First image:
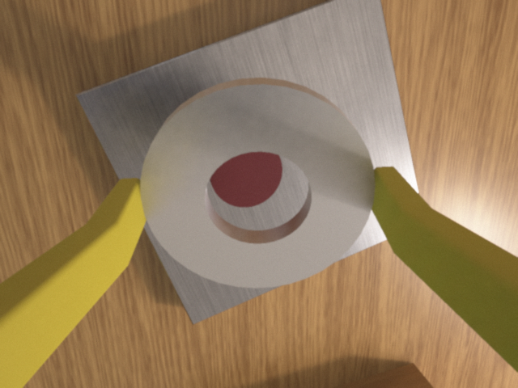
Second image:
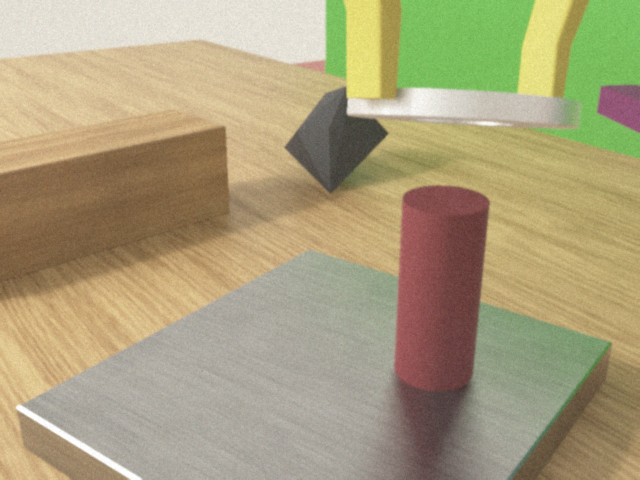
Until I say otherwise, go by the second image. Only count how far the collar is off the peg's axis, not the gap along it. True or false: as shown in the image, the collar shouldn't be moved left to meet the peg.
False
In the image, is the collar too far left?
No
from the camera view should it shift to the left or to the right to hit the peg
to the left
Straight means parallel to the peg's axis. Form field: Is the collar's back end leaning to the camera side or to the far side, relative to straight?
The back end leans 16° to the far side.
